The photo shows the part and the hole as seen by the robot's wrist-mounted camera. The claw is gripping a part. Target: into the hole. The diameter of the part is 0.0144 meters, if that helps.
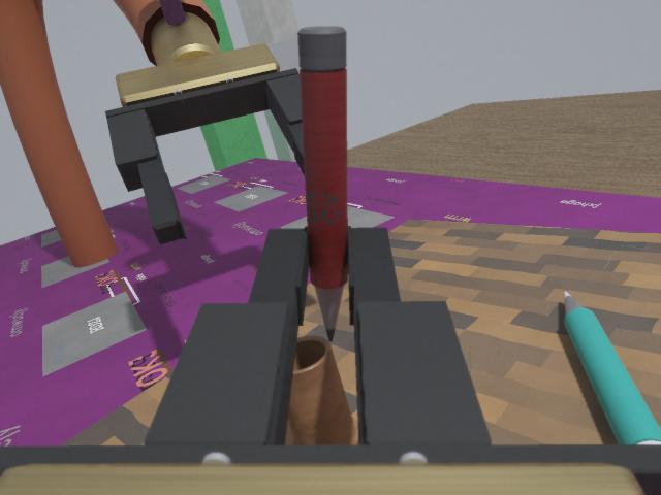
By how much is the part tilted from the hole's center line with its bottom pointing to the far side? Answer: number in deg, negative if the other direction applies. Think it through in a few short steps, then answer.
If it were straight, the part would be seen about 60° from end-on
It's seen about 51° from end-on
Its top leans 60 - 51 = 9° to the near side, so its bottom points to the far side
Final answer: +9
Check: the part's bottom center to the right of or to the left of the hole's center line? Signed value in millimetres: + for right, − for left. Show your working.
Bottom at (330, 340), hole at (299, 353)
Gap along the axis ≈ 3.7 mm
Pushed straight in, it lands at (333, 348)
Its miss has a component of 33.7 px right
Scale that way ≈ 2.45 px/mm
Offset = 33.7 / 2.45 = 13.8 mm
Final answer: +13.8
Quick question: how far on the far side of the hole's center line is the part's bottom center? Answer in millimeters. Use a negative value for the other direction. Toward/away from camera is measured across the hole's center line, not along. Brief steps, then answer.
Bottom at (330, 340), hole at (299, 353)
Gap along the axis ≈ 3.7 mm
Pushed straight in, it lands at (333, 348)
Its miss has a component of 5.9 px to the near side
Scale that way ≈ 1.27 px/mm
Offset = 5.9 / 1.27 = 4.6 mm
Final answer: -4.6
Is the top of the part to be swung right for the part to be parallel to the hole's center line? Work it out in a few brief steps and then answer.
Bottom at (330, 340)
50 mm back along its center line: (327, 230)
If it were straight, that would be at (297, 227)
The difference has a component of 26.7 px right
At about 2.74 px/mm, that's 26.7 / 2.74 = 9.7 mm
Its top leans asin(9.7 / 50) = 11° that way, so its bottom points left
Final answer: no
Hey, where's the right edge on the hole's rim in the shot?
(324, 345)
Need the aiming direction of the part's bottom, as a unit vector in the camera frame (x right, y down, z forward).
[0.02, 0.88, 0.48]
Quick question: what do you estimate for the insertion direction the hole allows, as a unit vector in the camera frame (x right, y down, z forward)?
[0.25, 0.91, 0.34]
